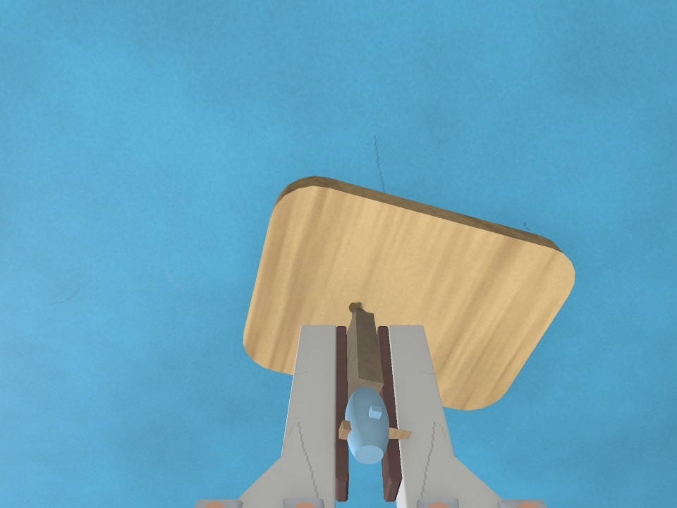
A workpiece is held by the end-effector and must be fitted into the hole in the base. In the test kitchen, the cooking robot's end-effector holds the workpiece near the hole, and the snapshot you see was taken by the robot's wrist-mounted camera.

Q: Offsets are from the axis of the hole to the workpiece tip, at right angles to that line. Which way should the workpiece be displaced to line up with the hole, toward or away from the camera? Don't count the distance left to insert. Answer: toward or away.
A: away
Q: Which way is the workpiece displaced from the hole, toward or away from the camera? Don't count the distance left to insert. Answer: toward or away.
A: toward
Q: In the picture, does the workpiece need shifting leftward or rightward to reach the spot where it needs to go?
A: It needs shifting leftward.
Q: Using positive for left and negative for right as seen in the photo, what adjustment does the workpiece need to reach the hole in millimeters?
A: +0.6 mm
